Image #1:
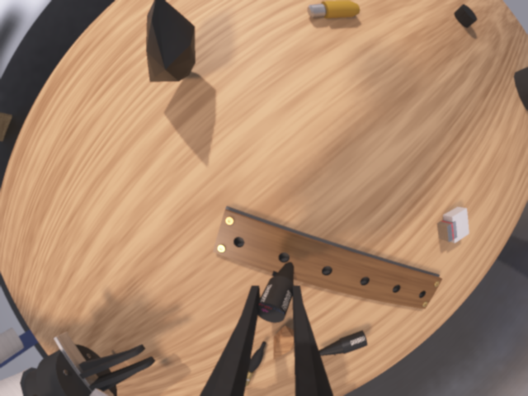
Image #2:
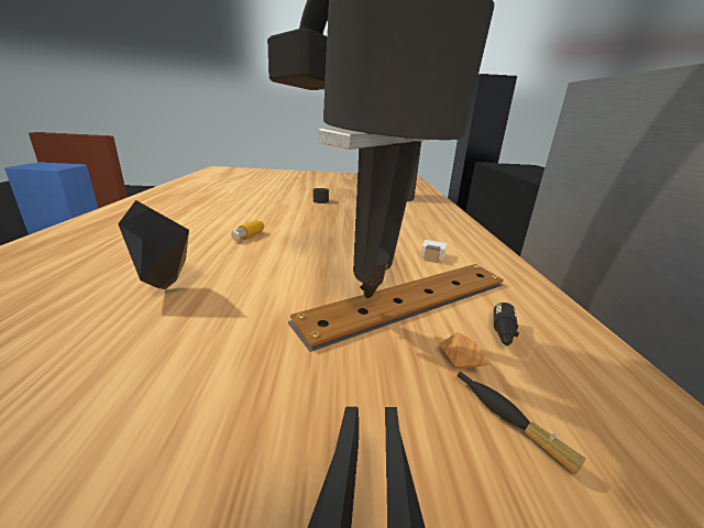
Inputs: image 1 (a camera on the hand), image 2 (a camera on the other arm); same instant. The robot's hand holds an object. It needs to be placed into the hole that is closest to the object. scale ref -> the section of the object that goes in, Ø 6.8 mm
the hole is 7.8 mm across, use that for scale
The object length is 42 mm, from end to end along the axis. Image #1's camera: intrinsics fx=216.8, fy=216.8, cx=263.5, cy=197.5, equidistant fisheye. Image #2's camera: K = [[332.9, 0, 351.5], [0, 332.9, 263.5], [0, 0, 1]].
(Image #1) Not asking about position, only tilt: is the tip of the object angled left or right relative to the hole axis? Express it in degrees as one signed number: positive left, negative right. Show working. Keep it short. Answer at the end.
Tip at (290, 263)
30 mm back along its center line: (276, 297)
If it were straight, that would be at (291, 288)
The difference has a component of 15.3 px left
At about 1.93 px/mm, that's 15.3 / 1.93 = 7.9 mm
Its rear end leans asin(7.9 / 30) = 15° that way, so its tip points right
Final answer: -15
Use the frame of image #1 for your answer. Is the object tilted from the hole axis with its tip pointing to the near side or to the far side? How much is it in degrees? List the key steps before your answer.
Tip at (290, 263)
30 mm back along its center line: (276, 297)
If it were straight, that would be at (291, 288)
The difference has a component of 9.8 px to the far side
At about 1.57 px/mm, that's 9.8 / 1.57 = 6.2 mm
Its rear end leans asin(6.2 / 30) = 12° that way, so its tip points to the near side
Final answer: Near side, 12°
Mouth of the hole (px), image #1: (283, 257)
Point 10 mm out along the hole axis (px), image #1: (284, 263)
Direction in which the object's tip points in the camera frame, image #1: [0.33, -0.35, 0.88]
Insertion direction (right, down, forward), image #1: [0.09, -0.14, 0.99]
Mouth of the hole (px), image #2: (363, 311)
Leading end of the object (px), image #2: (367, 296)
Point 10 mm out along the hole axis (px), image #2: (364, 299)
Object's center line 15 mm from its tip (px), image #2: (370, 283)
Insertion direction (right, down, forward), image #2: [-0.09, 0.88, 0.47]
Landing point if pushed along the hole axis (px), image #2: (366, 308)
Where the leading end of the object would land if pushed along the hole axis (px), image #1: (289, 257)
